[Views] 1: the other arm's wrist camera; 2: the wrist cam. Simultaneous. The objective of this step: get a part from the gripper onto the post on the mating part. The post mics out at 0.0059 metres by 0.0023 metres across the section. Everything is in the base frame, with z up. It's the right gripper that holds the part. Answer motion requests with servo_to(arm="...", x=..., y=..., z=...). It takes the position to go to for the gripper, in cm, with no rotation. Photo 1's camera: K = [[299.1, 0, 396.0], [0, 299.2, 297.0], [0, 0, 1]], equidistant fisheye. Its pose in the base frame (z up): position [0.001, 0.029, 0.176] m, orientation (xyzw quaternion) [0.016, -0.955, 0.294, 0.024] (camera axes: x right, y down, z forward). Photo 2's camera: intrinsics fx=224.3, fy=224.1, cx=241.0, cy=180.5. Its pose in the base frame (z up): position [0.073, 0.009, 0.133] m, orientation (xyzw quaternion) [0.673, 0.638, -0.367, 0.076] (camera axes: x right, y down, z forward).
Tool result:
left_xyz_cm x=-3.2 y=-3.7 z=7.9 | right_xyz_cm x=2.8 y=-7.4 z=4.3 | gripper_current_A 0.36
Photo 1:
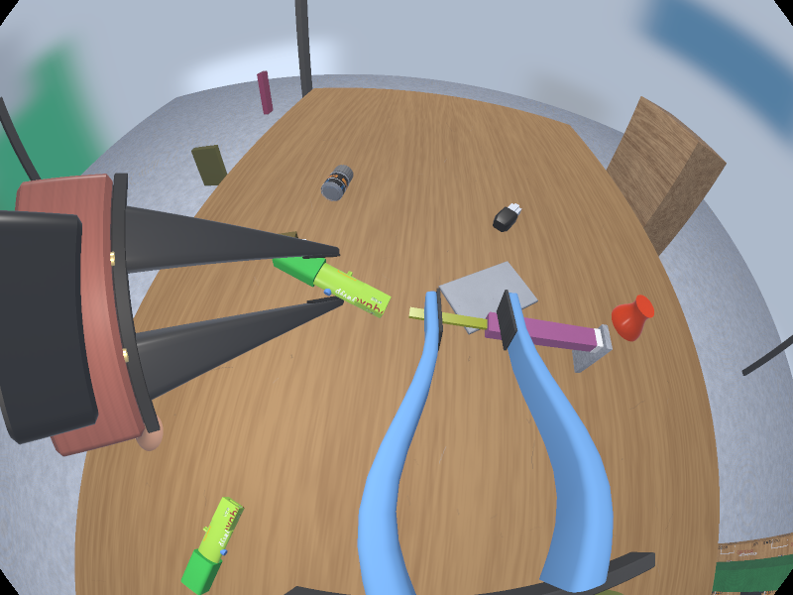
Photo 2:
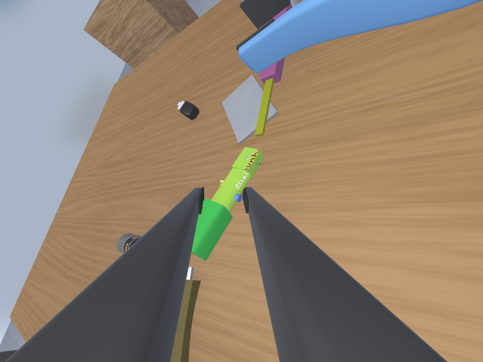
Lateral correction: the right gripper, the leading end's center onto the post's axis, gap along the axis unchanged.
servo_to(arm="right", x=2.8, y=-7.4, z=4.1)
